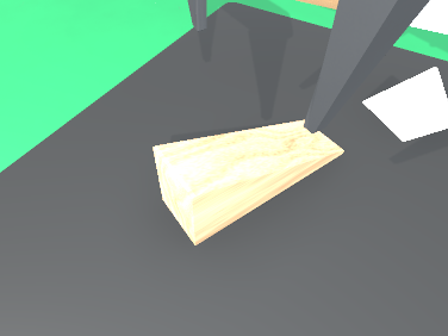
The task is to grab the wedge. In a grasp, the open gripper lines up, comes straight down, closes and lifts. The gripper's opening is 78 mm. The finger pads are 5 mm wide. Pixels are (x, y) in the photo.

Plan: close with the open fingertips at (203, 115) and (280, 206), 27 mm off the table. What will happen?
It's held firmly, and lifts cleanly.
